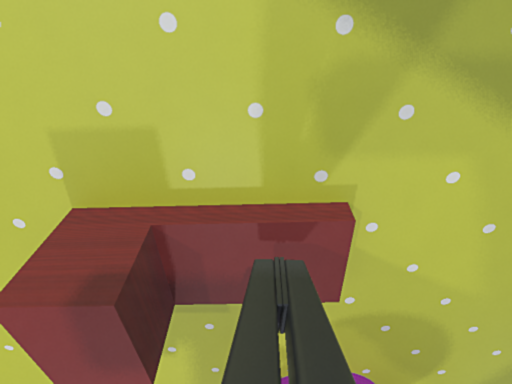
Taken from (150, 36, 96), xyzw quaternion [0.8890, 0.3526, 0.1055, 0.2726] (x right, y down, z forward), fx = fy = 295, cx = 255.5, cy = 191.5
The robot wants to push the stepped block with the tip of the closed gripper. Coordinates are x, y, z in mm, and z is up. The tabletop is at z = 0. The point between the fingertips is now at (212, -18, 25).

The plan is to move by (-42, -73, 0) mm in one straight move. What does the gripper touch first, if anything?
The stepped block

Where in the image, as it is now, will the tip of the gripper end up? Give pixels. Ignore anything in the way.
(74, 311)
